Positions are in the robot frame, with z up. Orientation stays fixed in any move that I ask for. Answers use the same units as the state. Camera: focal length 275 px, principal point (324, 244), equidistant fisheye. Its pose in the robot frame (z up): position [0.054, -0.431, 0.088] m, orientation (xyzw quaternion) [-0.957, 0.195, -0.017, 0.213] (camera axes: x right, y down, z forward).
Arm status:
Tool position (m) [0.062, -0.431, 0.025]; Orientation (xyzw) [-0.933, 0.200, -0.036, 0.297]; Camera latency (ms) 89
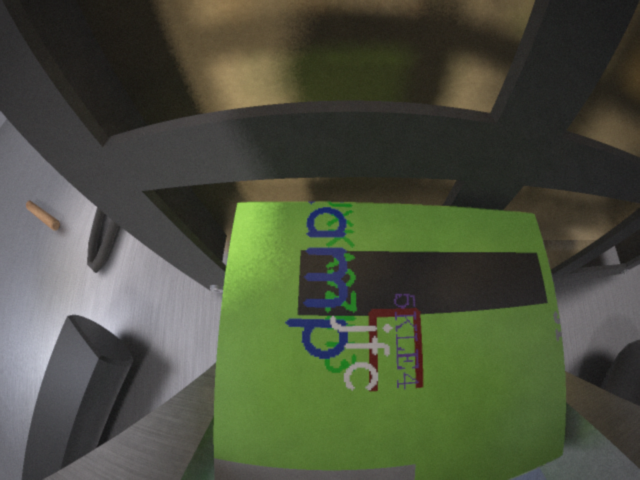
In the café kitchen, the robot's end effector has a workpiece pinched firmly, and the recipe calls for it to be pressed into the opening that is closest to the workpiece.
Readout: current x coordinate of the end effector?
0.062
